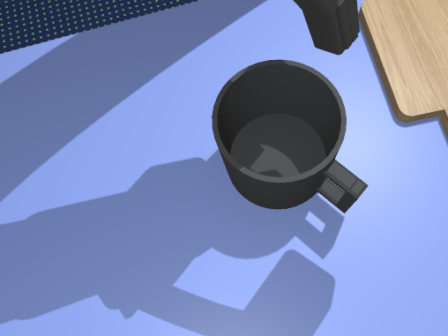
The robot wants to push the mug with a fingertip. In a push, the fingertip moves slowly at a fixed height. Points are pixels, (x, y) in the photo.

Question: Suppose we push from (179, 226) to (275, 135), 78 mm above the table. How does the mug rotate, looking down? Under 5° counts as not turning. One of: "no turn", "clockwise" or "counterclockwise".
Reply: no turn
